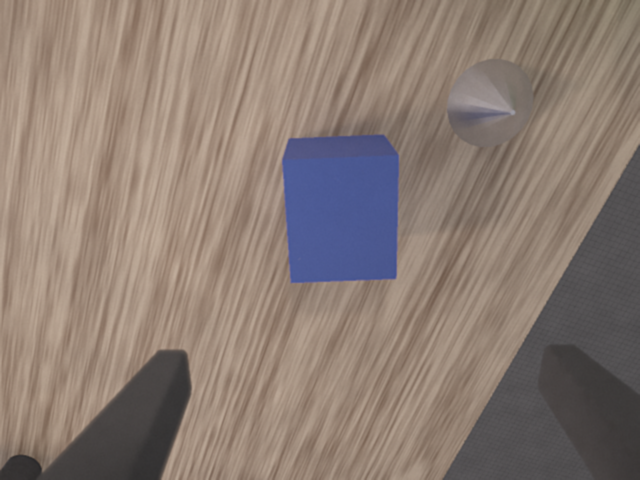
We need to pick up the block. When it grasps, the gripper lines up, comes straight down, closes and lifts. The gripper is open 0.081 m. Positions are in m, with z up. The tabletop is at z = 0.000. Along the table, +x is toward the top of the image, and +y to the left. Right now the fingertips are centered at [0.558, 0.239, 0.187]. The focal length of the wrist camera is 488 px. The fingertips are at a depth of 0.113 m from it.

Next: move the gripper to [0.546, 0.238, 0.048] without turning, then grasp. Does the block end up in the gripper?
Yes
